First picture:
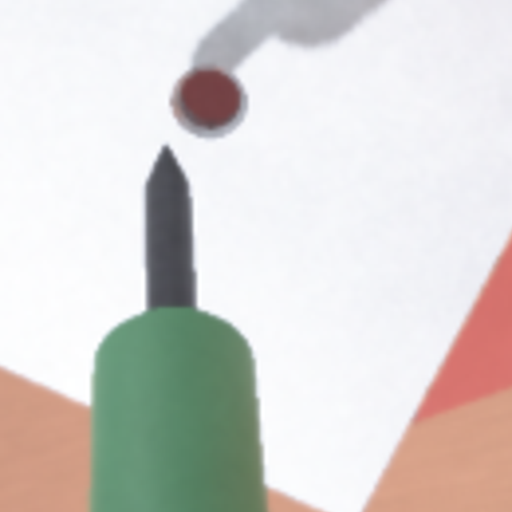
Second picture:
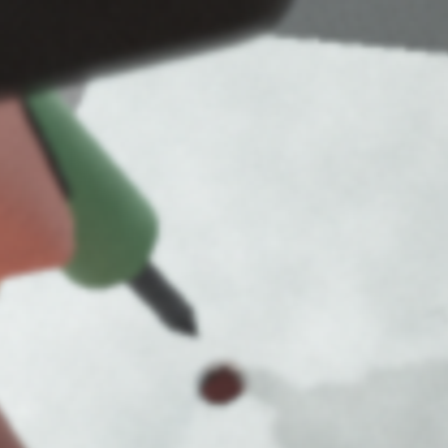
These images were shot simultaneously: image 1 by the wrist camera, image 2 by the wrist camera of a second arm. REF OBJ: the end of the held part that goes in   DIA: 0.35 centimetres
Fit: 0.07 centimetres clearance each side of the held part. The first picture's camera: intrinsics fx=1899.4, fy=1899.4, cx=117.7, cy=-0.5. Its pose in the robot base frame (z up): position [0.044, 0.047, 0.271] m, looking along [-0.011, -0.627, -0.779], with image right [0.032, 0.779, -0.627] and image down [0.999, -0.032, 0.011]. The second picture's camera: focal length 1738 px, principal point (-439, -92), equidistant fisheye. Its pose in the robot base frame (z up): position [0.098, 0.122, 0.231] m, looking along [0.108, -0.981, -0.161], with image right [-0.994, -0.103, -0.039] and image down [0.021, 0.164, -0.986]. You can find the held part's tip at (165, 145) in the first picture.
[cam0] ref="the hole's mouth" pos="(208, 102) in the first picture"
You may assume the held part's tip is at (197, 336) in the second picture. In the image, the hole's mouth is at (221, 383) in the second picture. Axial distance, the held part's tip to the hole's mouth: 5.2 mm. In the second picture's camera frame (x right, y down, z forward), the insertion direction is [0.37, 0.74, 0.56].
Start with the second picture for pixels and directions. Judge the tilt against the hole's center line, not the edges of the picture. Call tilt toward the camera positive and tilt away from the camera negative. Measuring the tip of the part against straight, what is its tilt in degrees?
-8°

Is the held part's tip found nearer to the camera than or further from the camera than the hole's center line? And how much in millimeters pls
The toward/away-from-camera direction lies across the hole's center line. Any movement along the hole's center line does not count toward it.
further, 2.7 mm

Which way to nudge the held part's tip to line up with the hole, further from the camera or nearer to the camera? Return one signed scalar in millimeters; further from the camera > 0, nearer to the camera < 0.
-2.7

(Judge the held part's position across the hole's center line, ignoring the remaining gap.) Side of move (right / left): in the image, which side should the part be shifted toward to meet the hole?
Right

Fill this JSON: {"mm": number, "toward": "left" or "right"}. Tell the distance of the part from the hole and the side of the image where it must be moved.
{"mm": 1.6, "toward": "right"}

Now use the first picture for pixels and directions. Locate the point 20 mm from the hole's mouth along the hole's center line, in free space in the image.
(178, 203)

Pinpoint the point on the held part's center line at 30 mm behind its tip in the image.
(176, 442)

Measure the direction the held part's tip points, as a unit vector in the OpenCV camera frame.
[0.00, -0.53, 0.85]

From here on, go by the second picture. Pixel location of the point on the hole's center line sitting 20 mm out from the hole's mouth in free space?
(201, 268)

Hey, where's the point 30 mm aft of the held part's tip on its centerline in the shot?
(79, 208)

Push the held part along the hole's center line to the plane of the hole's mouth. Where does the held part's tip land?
(202, 364)

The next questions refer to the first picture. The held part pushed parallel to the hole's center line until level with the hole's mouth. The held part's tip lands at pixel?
(174, 121)

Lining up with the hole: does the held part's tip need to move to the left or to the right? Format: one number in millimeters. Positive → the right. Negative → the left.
2.1
